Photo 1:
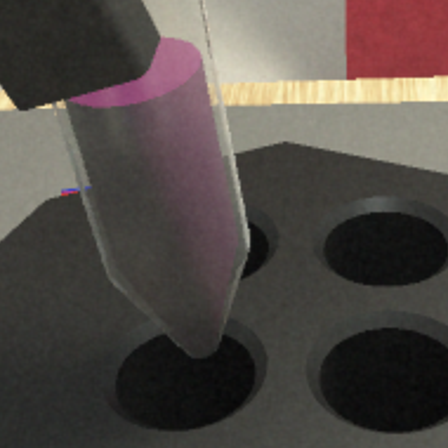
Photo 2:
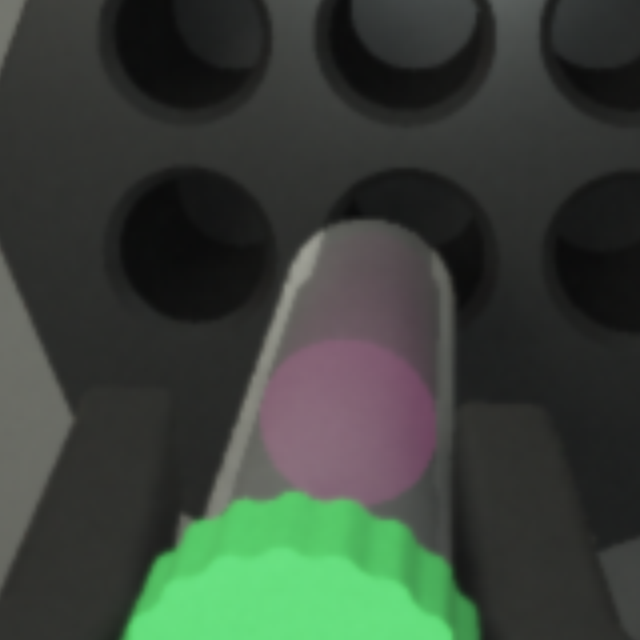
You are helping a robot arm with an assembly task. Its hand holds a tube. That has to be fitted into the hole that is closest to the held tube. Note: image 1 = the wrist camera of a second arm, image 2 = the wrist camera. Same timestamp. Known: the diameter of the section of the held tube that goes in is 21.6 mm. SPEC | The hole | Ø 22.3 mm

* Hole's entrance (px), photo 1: (183, 367)
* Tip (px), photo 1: (202, 346)
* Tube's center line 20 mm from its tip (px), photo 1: (176, 247)
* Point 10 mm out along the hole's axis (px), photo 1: (175, 320)
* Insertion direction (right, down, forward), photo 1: [0.08, 0.76, 0.64]
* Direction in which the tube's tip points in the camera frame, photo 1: [0.16, 0.76, 0.63]
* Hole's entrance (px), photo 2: (407, 257)
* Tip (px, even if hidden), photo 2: (379, 242)
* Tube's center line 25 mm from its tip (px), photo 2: (365, 320)
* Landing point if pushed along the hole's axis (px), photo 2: (379, 240)
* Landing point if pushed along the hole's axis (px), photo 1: (202, 349)
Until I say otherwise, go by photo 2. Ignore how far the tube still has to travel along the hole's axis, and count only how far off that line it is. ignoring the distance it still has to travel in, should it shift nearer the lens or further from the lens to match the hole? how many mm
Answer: further from the lens, 1.7 mm
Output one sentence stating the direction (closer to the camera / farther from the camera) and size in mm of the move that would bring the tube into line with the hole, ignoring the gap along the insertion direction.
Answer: Move it 1.7 mm farther from the camera.
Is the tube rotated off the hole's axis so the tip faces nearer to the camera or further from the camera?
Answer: Nearer
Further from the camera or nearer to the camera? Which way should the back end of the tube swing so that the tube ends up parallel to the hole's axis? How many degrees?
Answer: 4° nearer
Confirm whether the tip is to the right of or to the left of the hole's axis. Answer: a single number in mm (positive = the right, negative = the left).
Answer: -4.4
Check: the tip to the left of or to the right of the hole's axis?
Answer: Left
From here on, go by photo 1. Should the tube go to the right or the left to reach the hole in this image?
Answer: The left
